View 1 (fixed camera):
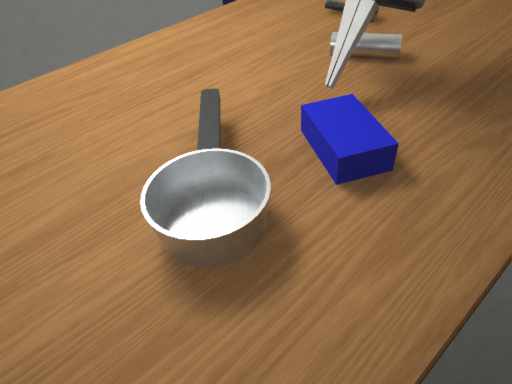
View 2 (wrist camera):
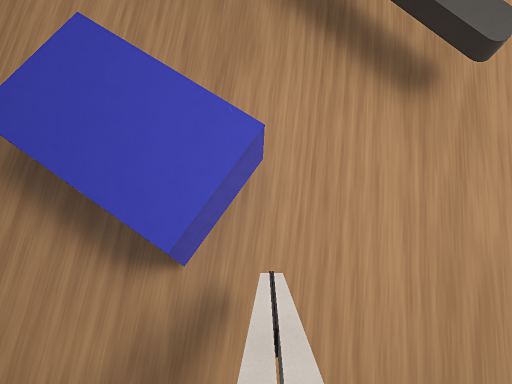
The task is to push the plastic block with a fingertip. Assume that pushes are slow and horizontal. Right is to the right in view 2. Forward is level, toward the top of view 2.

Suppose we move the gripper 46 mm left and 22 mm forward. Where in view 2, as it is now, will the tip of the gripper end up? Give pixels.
(154, 227)

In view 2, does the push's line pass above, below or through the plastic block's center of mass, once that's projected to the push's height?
Below it

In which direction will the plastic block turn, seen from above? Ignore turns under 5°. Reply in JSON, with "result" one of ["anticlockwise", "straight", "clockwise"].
{"result": "clockwise"}

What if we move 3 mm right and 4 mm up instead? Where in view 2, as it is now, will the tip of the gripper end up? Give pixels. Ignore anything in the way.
(278, 282)
